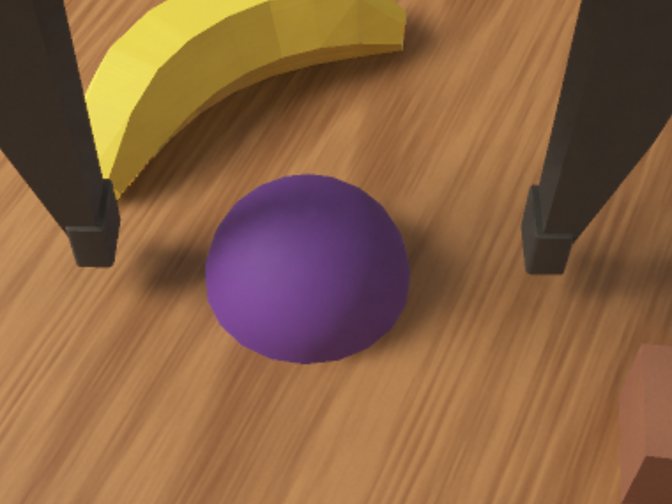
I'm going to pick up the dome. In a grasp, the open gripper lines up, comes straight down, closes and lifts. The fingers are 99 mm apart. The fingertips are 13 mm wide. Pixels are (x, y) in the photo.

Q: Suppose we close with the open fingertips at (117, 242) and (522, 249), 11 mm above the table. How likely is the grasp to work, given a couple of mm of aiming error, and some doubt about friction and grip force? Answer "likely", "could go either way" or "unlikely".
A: could go either way
